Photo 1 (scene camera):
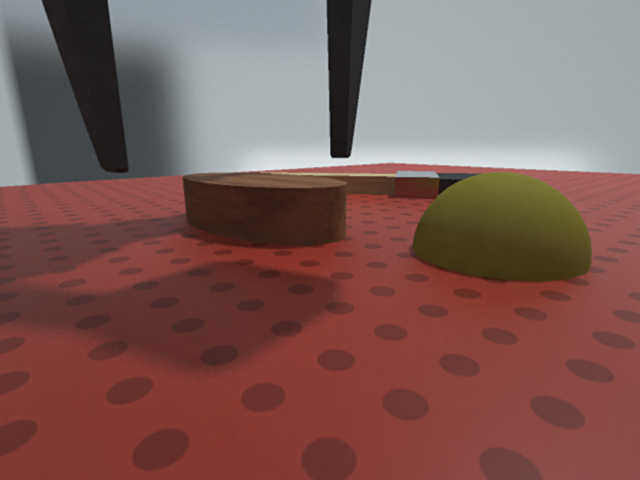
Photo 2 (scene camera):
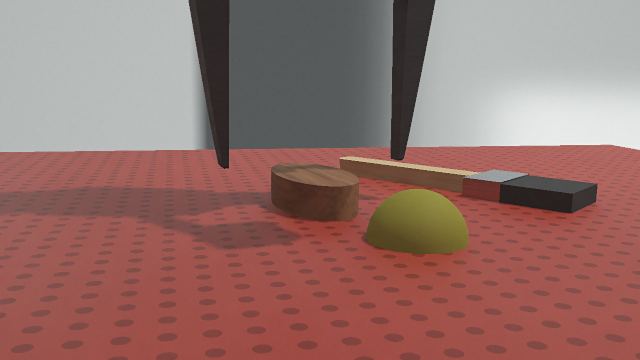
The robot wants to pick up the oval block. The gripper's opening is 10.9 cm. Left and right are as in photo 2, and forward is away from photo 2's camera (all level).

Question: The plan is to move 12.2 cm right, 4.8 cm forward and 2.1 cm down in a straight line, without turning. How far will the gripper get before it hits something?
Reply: About 3.9 cm
